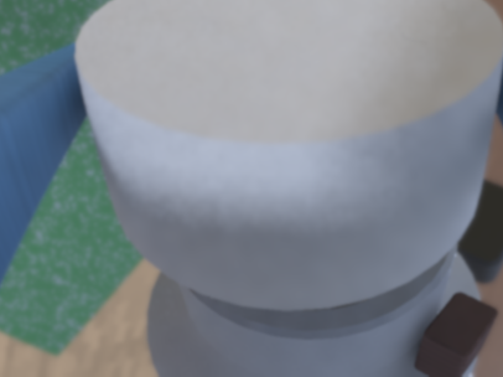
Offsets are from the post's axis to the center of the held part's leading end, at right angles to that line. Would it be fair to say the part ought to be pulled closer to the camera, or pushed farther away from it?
pushed

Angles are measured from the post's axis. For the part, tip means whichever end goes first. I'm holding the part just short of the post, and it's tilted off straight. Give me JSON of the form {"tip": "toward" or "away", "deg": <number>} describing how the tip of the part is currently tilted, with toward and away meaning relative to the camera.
{"tip": "toward", "deg": 3}

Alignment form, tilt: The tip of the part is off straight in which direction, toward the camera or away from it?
The tip is off straight by 3° toward the camera.

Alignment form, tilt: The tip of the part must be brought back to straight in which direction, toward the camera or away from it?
The tip must be brought back 3° away from the camera.

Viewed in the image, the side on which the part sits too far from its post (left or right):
Left

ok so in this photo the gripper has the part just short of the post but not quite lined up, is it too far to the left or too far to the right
too far to the left

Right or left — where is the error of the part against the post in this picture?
Left
